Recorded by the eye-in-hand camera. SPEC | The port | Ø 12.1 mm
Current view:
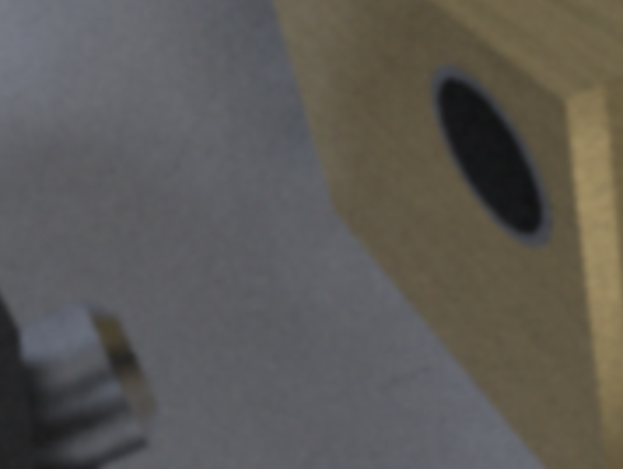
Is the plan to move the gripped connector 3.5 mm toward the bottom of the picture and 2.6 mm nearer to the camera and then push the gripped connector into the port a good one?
No. That move goes the wrong way. Shift the gripped connector 3.5 mm toward the top of the picture and 2.6 mm nearer to the camera. Then guide it straight in.
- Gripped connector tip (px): [138, 361]
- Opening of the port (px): [487, 155]
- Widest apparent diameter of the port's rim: 179 px
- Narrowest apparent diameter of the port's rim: 62 px
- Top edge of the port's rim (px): [444, 79]
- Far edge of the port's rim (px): [462, 168]
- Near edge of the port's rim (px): [517, 140]
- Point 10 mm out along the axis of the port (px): [350, 215]
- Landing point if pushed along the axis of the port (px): [501, 206]
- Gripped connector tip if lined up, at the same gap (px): [117, 317]
